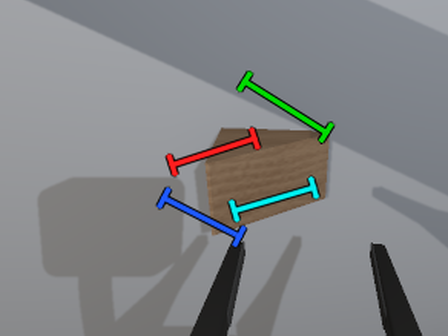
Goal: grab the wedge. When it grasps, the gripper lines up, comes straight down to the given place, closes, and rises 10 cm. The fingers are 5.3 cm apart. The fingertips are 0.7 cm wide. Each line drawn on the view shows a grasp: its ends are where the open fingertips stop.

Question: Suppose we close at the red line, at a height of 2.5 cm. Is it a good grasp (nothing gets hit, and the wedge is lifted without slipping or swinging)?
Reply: No.
